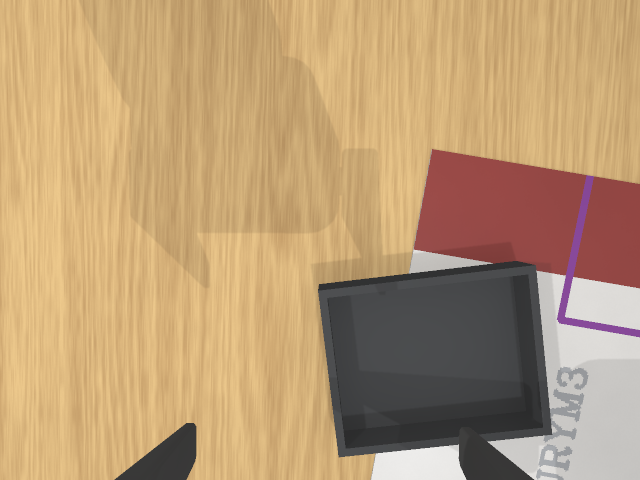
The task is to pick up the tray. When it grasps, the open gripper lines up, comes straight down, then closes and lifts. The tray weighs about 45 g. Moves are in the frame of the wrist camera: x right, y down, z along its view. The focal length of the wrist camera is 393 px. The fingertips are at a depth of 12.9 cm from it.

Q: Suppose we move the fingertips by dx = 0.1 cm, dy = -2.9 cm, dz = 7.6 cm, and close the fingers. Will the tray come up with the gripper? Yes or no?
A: Yes
